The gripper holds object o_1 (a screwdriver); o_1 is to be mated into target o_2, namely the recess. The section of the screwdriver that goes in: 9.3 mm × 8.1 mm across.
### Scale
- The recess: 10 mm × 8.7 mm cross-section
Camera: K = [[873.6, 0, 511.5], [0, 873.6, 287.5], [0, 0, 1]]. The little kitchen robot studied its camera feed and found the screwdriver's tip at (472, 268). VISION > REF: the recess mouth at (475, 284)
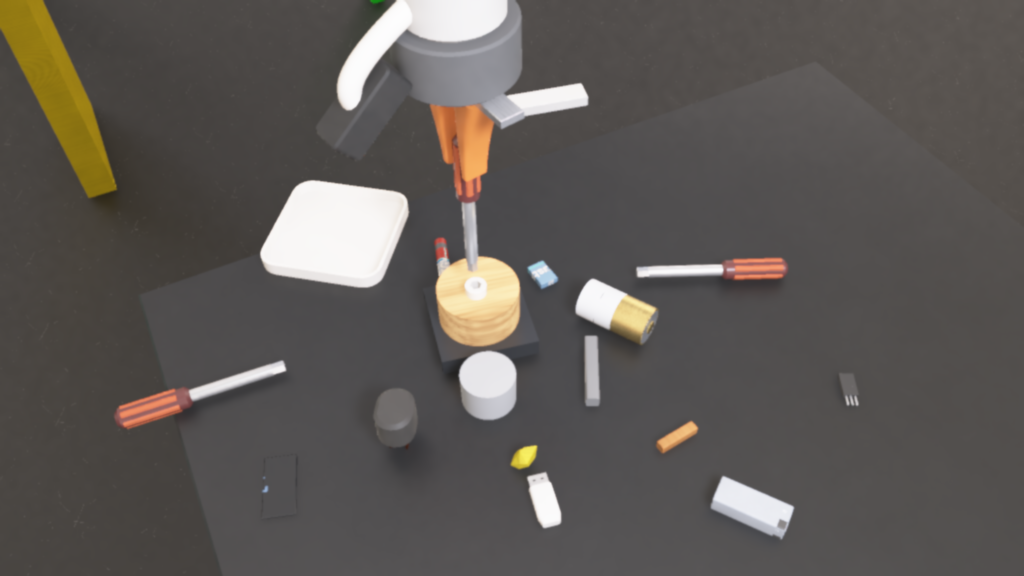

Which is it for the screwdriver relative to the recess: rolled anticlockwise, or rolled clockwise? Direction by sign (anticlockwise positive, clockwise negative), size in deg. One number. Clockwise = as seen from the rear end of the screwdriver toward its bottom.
21
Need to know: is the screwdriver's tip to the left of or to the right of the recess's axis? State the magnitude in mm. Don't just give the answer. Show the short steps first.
Bottom at (472, 268), recess at (475, 284)
Gap along the axis ≈ 18.4 mm
Pushed straight in, it lands at (473, 283)
Its miss has a component of 2.0 px to the left
Scale that way ≈ 1.26 px/mm
Offset = 2.0 / 1.26 = 1.6 mm
Answer: Left, 1.6 mm
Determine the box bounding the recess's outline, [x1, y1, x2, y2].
[469, 280, 481, 289]
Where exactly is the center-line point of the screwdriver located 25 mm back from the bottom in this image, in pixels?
(471, 246)
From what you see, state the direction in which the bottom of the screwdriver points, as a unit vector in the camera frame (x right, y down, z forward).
[0.01, 0.66, 0.76]
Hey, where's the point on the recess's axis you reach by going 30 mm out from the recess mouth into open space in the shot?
(473, 259)
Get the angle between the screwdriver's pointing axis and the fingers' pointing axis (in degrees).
1°
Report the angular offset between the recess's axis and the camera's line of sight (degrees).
41°
